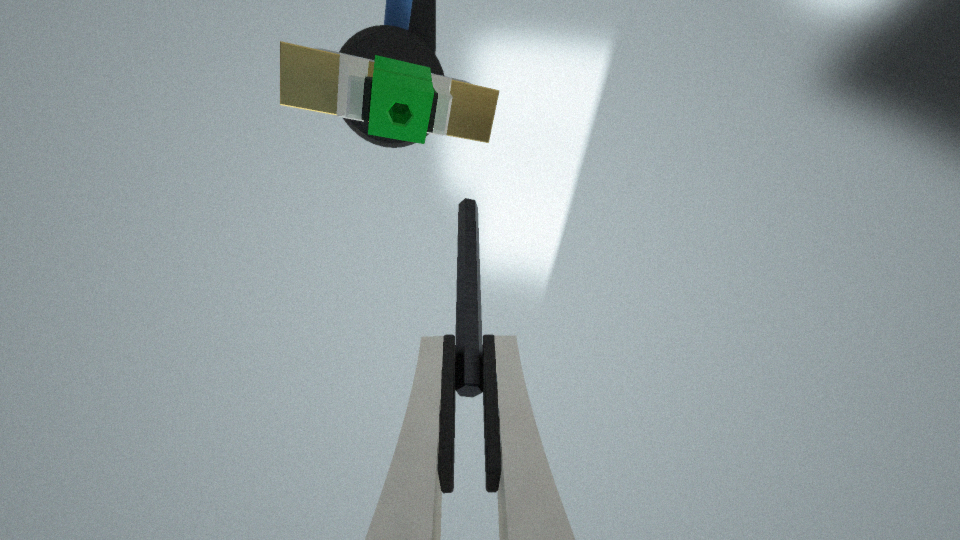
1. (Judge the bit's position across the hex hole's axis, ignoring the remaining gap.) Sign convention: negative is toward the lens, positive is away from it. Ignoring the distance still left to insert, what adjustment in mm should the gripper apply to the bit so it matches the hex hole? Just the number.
-23.5

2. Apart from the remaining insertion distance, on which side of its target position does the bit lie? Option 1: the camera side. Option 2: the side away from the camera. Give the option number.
2

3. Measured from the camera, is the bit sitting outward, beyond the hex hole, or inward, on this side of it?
Outward

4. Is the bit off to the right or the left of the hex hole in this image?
The right

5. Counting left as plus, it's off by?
-18.4 mm

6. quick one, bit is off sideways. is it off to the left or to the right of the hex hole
to the right

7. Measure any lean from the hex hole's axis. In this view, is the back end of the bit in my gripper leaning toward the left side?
Yes
